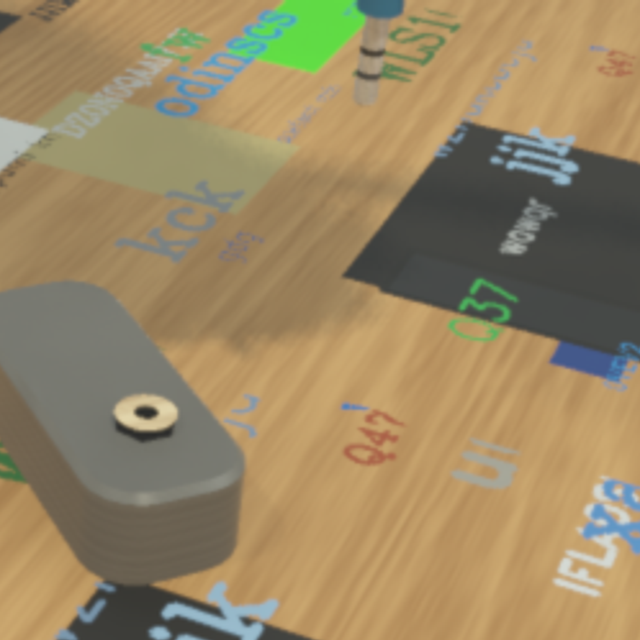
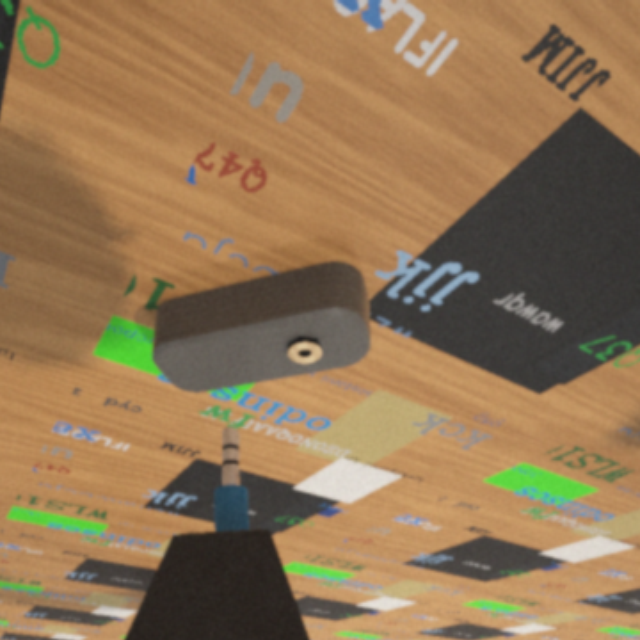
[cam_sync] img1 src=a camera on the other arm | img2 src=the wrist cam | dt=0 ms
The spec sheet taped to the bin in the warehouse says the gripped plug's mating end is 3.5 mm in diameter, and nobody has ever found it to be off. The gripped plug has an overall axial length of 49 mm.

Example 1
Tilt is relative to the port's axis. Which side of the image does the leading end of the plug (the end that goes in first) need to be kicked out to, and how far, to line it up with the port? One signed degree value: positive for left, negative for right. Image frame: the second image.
-3°
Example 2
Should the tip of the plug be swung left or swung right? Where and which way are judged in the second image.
It should be swung right.
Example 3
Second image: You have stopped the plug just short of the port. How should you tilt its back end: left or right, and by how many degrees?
Left, 3°
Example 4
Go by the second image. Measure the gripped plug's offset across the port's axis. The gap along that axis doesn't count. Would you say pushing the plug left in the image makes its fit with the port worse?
Yes
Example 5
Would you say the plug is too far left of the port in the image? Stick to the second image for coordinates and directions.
Yes
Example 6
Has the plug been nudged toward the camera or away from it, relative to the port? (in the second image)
Toward it
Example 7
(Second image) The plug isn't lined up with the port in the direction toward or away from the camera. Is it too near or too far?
Too near
